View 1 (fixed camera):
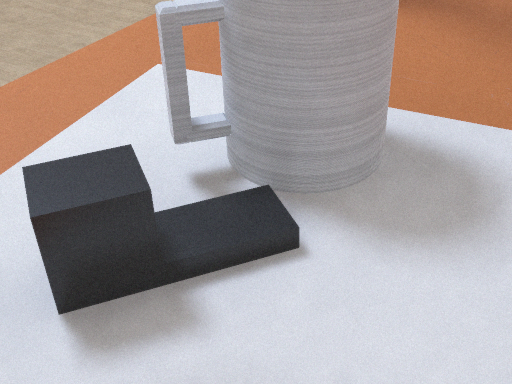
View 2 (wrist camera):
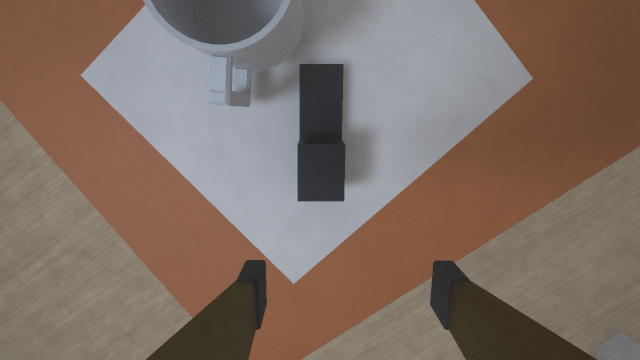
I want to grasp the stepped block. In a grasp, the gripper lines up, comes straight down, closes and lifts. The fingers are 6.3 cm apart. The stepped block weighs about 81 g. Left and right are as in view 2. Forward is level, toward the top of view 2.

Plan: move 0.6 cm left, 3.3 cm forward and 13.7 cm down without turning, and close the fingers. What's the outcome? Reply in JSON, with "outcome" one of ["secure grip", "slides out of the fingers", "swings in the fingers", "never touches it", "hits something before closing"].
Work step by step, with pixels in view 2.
Open fingertips: (283, 152) and (366, 152)
Their height above the table: 3.1 cm
Way in: clear.
The fingers overlap it by 1.6 cm from their tips.
Width at the pads: 3.3 cm
Once gripped, the pads press on it head-on.
Weight: about 81 g
Center of mass: (320, 151), 0.3 cm horizontally from the middle of where it's gripped
The pads can hold that.
Answer: {"outcome": "secure grip"}

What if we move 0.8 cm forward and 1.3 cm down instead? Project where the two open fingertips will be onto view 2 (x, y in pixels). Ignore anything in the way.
(270, 249) and (421, 250)

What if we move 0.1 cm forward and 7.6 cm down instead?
(285, 218) and (389, 218)
